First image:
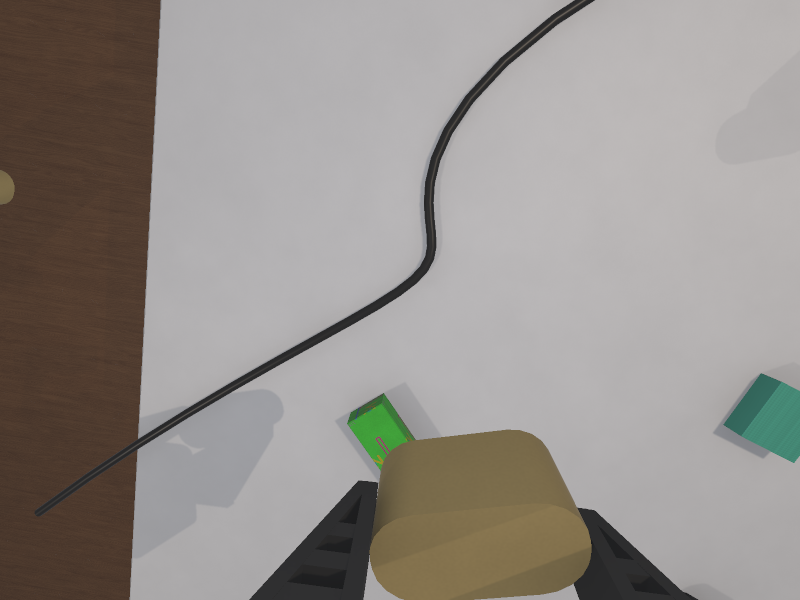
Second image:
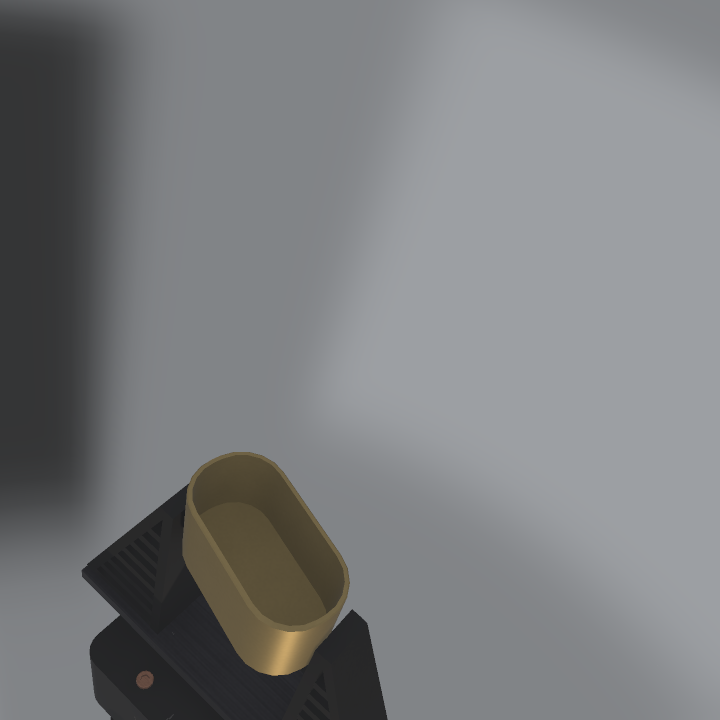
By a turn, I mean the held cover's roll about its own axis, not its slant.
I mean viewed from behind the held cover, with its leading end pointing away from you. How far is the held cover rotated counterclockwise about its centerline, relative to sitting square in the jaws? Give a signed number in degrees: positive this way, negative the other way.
15.7

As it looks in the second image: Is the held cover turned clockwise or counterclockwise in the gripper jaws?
Clockwise

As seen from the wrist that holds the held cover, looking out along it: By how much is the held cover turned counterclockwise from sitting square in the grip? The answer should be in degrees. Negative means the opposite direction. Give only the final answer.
15.7

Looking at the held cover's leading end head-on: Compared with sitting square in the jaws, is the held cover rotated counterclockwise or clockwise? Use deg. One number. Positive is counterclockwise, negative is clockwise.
-15.7

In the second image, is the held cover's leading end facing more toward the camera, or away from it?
Toward
